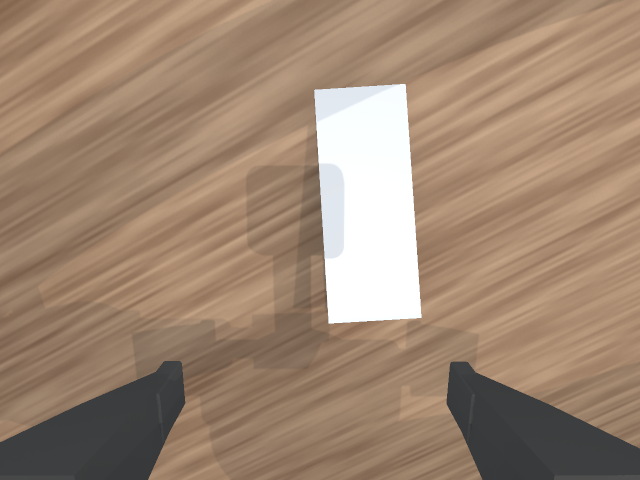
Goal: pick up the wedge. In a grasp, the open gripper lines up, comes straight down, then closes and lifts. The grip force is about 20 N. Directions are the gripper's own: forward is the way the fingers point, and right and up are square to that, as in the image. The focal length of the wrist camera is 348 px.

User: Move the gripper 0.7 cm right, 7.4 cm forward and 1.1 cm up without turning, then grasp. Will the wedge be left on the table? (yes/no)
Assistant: no

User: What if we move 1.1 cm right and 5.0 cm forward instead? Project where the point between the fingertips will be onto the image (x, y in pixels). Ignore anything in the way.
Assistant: (336, 325)

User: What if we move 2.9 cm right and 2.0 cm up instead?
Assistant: (391, 335)
